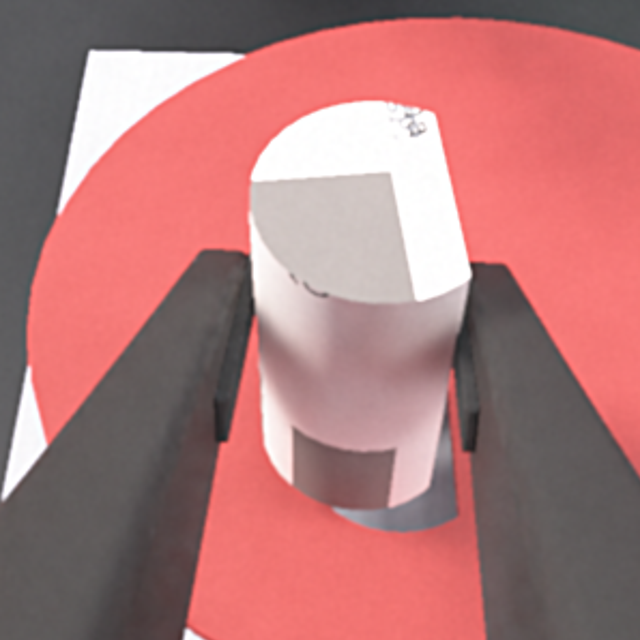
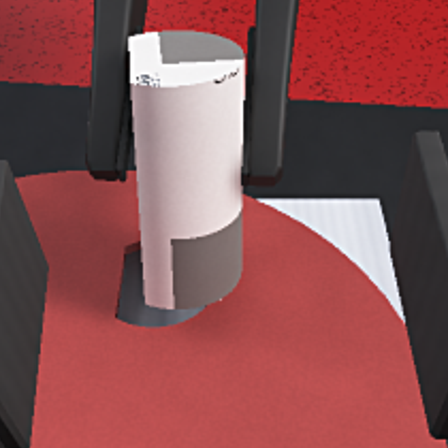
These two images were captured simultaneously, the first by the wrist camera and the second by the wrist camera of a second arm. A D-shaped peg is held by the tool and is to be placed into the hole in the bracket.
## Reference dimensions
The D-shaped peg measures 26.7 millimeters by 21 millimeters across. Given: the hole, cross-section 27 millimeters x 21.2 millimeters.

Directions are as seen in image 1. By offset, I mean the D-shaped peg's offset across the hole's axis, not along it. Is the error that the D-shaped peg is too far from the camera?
Yes

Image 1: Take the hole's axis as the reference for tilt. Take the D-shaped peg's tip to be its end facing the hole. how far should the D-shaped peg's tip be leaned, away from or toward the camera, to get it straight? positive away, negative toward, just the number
-7°

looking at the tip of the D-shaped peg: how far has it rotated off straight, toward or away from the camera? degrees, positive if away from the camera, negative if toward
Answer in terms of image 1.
+7°

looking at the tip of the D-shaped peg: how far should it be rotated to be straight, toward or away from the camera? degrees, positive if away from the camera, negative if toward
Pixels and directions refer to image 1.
-7°

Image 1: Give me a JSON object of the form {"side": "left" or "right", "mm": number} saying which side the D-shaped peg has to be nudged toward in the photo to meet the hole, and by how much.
{"side": "right", "mm": 6}

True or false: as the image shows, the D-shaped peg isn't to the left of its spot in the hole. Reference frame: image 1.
False

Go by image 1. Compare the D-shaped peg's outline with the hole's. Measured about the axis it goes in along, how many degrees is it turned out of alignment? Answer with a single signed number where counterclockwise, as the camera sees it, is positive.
+7 degrees

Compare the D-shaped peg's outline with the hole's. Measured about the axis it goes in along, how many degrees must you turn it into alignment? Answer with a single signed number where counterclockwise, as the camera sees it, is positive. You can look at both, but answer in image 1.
-7 degrees

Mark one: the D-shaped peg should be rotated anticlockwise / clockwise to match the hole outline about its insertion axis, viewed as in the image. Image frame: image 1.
clockwise
